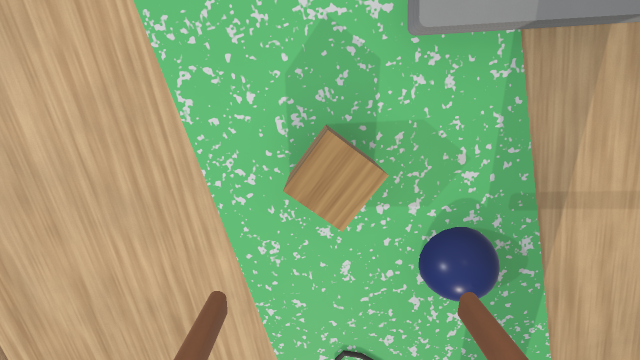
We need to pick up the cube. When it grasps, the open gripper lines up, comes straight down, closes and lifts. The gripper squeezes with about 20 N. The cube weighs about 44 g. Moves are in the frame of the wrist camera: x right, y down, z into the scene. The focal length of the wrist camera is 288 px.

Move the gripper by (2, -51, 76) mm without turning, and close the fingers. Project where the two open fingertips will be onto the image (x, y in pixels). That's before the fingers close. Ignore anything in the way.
(270, 169) and (403, 170)

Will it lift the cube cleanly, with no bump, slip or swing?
Yes

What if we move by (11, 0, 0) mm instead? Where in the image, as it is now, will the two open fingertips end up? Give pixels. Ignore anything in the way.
(259, 304) and (490, 305)

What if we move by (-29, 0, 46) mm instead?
(200, 266) and (360, 267)

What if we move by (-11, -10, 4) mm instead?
(200, 273) and (424, 274)

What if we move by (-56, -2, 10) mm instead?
(93, 288) and (305, 289)

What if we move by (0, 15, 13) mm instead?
(238, 328) and (444, 328)

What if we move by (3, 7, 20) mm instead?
(247, 302) and (442, 303)

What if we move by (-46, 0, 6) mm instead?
(111, 297) and (330, 298)

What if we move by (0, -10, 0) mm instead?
(227, 276) and (458, 277)
